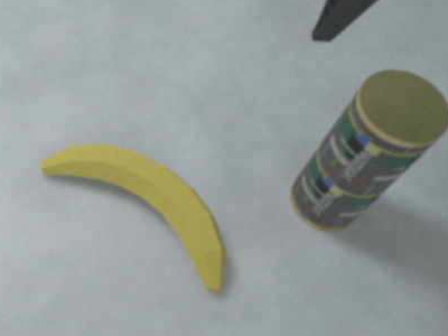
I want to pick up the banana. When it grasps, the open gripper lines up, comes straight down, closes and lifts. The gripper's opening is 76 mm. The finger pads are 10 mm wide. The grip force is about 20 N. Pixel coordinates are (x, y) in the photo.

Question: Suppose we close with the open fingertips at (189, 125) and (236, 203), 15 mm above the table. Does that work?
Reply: No.
